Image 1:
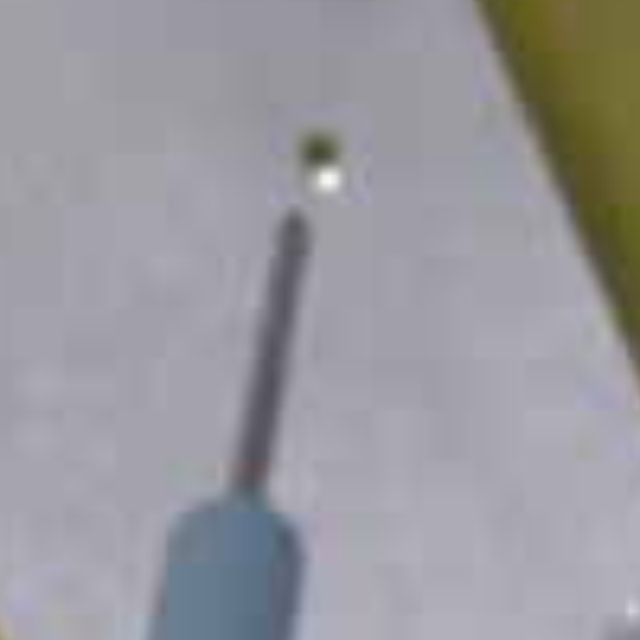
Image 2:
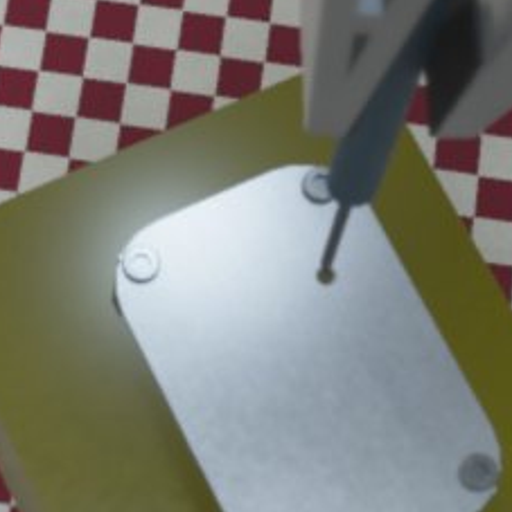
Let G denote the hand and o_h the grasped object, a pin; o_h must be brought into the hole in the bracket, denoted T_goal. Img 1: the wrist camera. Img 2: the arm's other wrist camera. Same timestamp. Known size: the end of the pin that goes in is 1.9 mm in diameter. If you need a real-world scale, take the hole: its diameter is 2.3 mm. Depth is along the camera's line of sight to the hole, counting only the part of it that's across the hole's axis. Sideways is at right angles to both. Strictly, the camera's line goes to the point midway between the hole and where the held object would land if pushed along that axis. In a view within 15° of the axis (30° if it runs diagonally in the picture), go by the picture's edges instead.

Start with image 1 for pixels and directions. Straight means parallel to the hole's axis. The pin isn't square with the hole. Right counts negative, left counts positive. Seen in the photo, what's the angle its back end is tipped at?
5°

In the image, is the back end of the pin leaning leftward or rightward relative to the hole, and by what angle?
Leftward, 5°

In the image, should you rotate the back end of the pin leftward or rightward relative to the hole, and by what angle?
Rightward, 5°

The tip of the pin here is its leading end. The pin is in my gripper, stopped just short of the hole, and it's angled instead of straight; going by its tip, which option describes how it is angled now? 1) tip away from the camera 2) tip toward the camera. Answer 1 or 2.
2

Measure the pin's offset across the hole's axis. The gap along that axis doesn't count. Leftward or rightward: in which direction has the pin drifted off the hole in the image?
Leftward

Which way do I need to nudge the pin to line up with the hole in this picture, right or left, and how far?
Right, 1.2 mm

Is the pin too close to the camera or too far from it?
Too far

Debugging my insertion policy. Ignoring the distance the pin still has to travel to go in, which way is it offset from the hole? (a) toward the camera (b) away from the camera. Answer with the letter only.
b
